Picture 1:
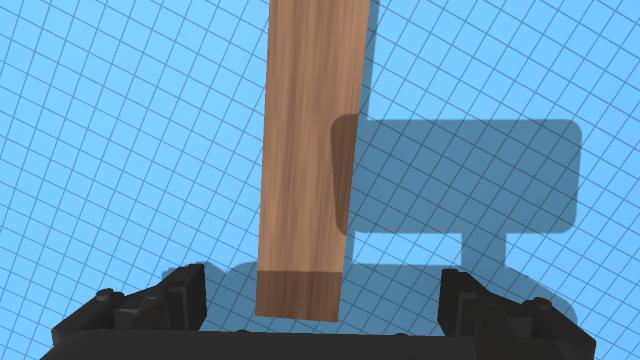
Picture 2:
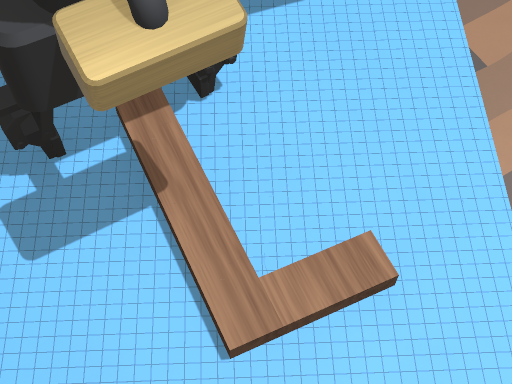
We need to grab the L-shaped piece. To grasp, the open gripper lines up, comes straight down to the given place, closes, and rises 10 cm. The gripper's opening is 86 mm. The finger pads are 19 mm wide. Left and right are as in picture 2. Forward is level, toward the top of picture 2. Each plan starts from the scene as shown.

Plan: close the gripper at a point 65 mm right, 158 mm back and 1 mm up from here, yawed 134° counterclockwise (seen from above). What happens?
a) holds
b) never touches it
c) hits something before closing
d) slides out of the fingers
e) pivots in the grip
d

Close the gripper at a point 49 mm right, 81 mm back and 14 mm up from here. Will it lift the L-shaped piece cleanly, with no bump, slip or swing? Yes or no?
No

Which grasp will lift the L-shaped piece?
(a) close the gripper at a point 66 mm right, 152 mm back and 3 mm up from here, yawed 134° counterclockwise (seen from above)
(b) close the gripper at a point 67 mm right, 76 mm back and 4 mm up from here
(b)
